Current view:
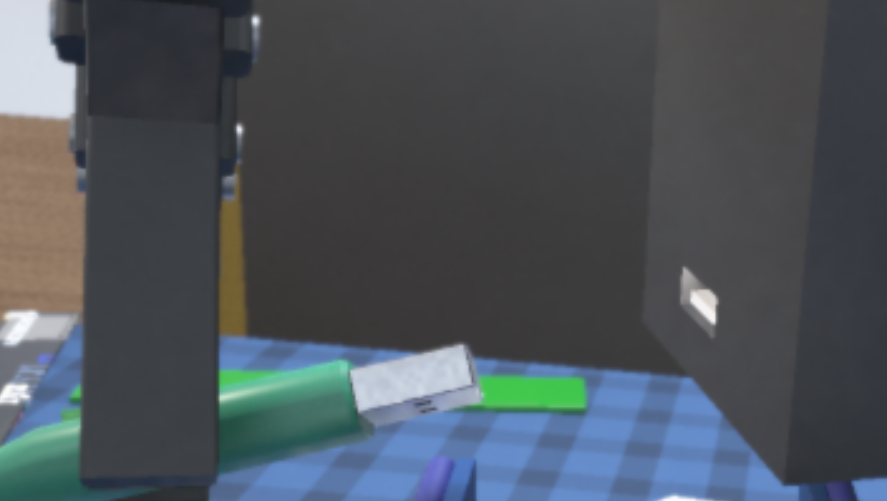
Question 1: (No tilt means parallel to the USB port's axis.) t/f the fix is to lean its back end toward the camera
true
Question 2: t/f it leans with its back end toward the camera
false
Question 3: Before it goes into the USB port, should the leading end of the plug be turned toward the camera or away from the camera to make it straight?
away
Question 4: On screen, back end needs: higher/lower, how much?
Higher, 10.3°
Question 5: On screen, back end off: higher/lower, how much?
Lower, 10.3°
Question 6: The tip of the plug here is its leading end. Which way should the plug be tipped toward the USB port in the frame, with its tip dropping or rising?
dropping
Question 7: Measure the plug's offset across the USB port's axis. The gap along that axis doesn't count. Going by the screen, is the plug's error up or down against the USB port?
The error is down on the screen.
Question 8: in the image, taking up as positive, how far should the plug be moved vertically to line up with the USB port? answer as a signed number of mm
+6.8 mm
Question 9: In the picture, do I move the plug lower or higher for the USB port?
Move it higher in the picture.
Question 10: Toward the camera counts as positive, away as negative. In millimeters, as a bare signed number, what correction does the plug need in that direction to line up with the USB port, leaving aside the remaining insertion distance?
-1.5
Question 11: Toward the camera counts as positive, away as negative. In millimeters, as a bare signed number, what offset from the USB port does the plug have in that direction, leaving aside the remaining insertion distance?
1.5
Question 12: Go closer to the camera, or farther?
Farther.
